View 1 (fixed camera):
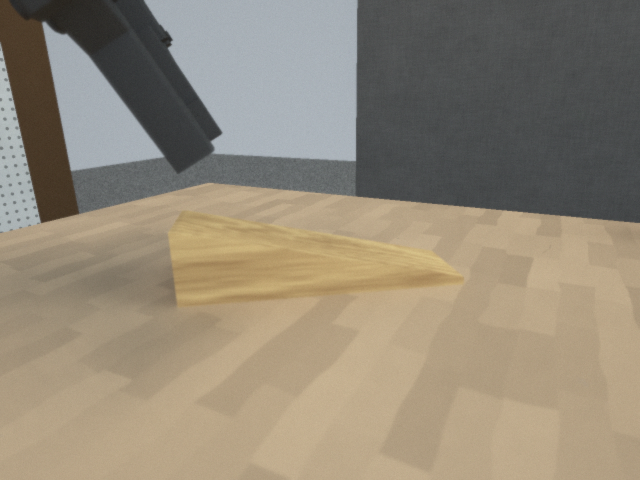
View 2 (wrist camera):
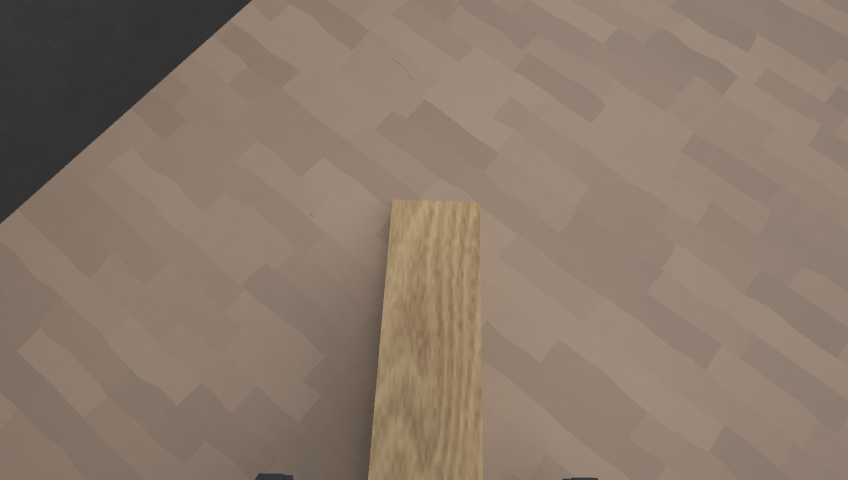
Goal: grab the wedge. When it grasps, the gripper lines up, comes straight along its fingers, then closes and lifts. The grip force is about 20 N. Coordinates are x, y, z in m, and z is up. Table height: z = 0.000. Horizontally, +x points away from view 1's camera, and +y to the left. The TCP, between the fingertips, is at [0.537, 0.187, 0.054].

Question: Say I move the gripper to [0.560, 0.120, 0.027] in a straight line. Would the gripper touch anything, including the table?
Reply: No.
